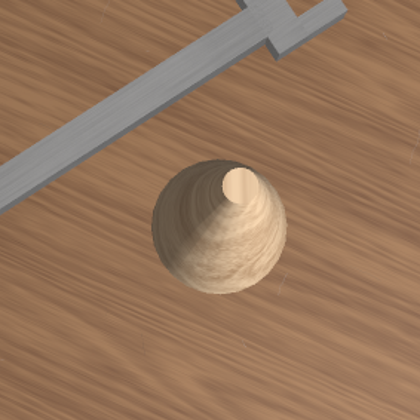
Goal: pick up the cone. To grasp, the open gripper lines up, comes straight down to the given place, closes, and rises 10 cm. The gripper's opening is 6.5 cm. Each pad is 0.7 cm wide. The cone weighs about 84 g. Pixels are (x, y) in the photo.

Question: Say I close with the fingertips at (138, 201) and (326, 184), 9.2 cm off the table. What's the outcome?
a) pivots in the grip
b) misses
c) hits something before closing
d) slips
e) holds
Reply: e
